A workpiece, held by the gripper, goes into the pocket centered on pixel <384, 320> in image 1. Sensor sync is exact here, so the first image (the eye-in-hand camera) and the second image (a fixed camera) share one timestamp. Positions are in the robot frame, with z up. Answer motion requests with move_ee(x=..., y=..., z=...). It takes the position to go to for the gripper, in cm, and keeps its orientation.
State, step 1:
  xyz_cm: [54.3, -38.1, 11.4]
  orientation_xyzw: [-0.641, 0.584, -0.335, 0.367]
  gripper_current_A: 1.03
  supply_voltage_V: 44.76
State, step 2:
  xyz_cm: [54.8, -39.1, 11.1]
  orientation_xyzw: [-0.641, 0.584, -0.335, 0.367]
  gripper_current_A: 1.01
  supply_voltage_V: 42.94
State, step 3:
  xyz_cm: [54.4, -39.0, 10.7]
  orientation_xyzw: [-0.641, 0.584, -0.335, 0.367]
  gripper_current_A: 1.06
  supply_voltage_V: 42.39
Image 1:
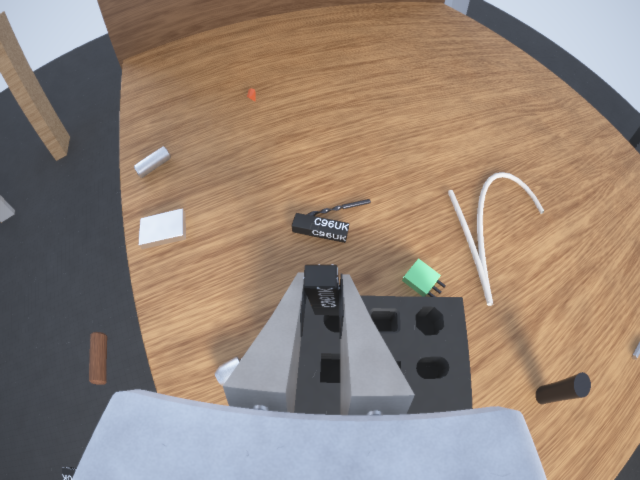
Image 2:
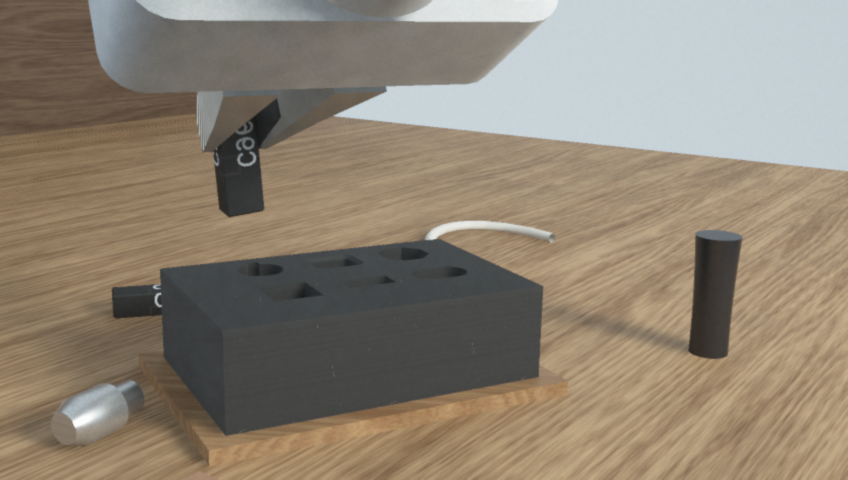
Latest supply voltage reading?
42.39 V
